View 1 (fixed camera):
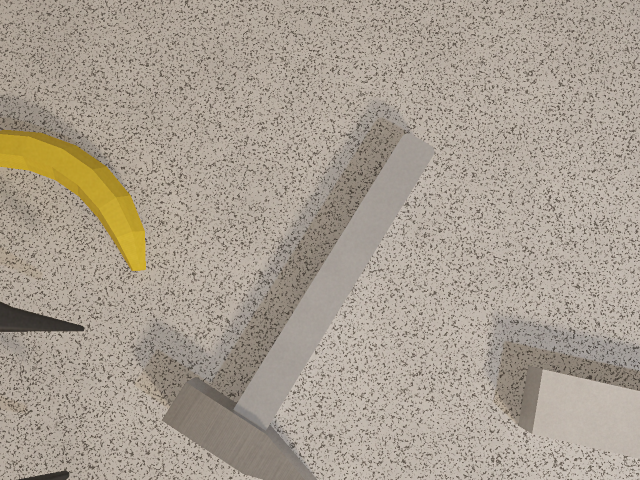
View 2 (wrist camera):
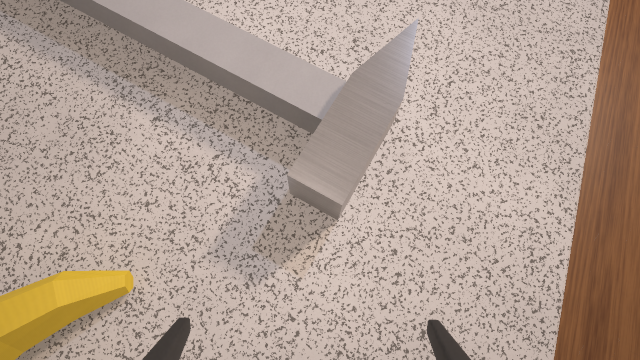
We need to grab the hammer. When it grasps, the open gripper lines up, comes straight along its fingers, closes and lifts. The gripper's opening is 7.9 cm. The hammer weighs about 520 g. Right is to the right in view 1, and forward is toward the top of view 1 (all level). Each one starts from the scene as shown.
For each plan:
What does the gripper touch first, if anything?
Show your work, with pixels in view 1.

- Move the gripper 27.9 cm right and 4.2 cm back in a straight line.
Path of the gripper's tip: (74, 400) to (560, 477)
Height above the table: 4.4 cm to 4.4 cm
Nothing is in the way.
Answer: Nothing

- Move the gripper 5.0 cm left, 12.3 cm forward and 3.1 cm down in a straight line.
Path of the gripper's tip: (74, 400) to (32, 202)
Height above the table: 4.4 cm to 1.3 cm
After 11.3 cm, a finger hits the banana at (42, 169).
Answer: The banana

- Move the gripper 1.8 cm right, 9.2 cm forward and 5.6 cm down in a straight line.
Path of the gripper's tip: (74, 400) to (143, 253)
Height above the table: 4.4 cm to -1.2 cm
After 6.0 cm, a finger hits the banana at (122, 248).
Answer: The banana

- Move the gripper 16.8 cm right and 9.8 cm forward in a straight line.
Path of the gripper's tip: (74, 400) to (361, 233)
Height above the table: 4.4 cm to 4.4 cm
Nothing is in the way.
Answer: Nothing
